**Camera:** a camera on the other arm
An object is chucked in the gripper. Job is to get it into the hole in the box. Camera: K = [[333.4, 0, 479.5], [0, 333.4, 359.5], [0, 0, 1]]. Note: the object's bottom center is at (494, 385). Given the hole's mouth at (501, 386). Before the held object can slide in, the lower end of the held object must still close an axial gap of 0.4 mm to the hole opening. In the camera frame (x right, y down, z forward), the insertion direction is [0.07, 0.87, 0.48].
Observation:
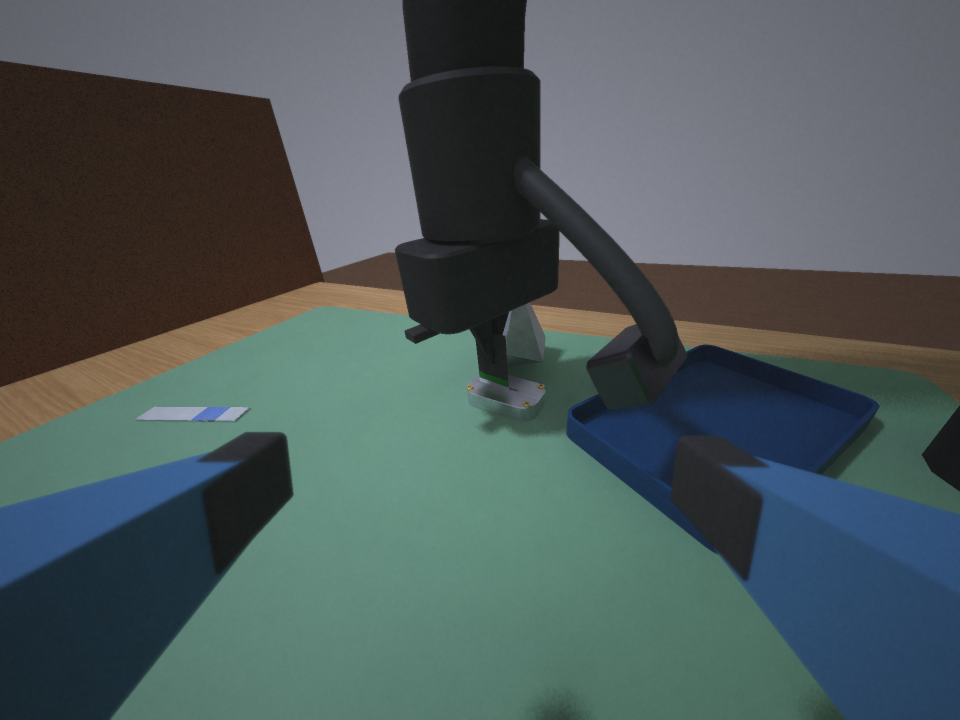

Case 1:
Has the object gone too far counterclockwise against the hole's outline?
No

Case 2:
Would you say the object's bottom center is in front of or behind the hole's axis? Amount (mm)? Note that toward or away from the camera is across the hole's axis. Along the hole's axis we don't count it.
0 mm
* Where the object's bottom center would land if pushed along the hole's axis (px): (494, 386)
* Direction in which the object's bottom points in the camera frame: [0.09, 0.86, 0.51]

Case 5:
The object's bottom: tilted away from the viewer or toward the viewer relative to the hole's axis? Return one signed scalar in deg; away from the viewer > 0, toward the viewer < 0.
2

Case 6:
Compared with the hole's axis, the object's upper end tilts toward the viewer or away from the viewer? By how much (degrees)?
Toward, 2°

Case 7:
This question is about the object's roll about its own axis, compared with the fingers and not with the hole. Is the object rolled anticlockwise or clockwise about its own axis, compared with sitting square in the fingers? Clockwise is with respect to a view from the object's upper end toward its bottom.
Anticlockwise

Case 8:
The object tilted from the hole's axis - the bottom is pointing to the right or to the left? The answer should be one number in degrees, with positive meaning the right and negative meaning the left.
1

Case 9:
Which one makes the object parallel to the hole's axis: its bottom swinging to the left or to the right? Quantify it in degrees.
Left, 1°
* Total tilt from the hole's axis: 2°
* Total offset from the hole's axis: 6 mm
